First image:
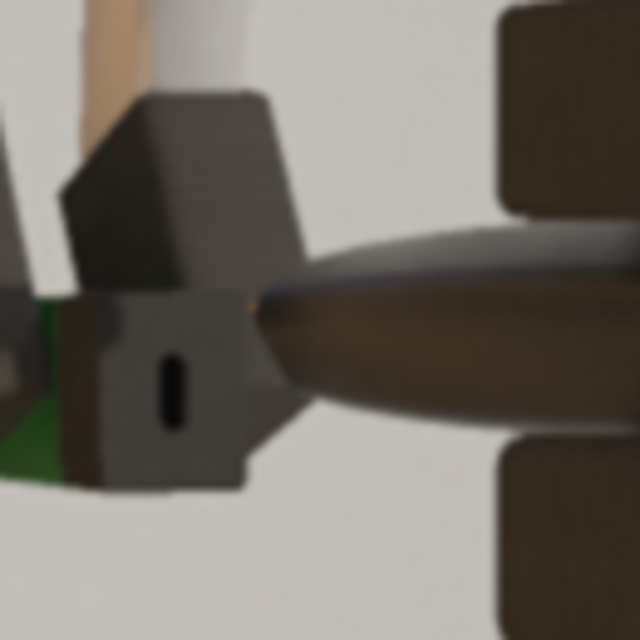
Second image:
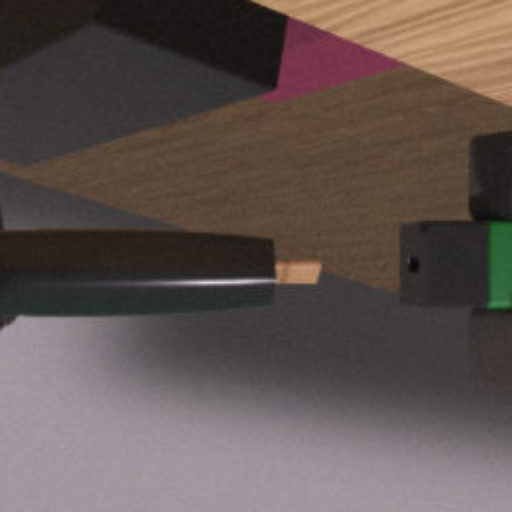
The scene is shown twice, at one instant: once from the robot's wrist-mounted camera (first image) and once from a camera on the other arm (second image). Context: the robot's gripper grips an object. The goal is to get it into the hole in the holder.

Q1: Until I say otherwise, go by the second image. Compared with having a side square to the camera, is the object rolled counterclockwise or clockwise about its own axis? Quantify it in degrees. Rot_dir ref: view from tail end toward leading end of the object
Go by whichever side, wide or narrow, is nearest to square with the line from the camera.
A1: Counterclockwise, 30 degrees

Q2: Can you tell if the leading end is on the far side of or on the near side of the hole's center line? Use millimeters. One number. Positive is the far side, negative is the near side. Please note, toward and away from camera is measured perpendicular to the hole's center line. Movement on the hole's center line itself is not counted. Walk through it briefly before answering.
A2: The second image: leading end at x=317, y=272, hole at x=413, y=264
The first image: leading end at x=275, y=327, hole at x=173, y=392
Let g be the gap along the axis, d the offset away from the second image's camera, and s the offset downward in the second image
s ≈ 0.8 mm
In the second image it looks 8.9 mm out along the axis: 0.97 g + 0.24 d = 8.9
In the first image it looks -3.6 mm across the axis (down is positive): 1.0 d - 0.06 s = -3.6
Solving: g = 10.1 mm, d = -3.6 mm
So: -3.6

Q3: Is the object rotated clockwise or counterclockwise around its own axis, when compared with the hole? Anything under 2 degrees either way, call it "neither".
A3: Counterclockwise

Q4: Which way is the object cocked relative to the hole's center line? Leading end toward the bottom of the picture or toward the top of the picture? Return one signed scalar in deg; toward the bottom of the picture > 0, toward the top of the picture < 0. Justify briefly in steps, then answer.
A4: Leading end at x=317, y=272
30 mm back along its center line: x=18, y=273
If it were straight, that would be at x=18, y=271
The difference has a component of 1.5 px toward the bottom of the picture
At about 9.68 px/mm, that's 1.5 / 9.68 = 0.2 mm
Its tail end leans asin(0.2 / 30) = 0° that way
So: 0

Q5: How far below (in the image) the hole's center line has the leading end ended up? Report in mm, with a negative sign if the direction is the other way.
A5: +0.8

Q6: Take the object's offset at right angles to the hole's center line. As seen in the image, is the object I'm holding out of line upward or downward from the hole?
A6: downward
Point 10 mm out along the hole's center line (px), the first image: x=261, y=396
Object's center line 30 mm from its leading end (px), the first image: x=630, y=327
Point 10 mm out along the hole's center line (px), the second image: x=312, y=264
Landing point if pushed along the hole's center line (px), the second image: x=422, y=272
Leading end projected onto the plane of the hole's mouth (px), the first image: x=186, y=328
